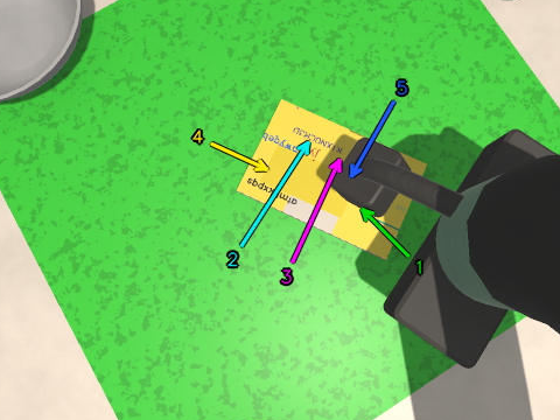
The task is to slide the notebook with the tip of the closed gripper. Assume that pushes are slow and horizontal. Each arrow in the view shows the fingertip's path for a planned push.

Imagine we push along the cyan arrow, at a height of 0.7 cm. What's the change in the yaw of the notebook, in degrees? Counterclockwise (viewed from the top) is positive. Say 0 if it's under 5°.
-39
